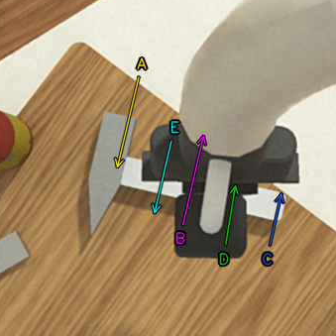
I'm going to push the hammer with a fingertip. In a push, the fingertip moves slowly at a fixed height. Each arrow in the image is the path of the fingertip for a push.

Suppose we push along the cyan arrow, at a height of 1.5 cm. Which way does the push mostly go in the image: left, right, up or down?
down

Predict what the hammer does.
It slides, and turns clockwise by about 45° (seen from above).
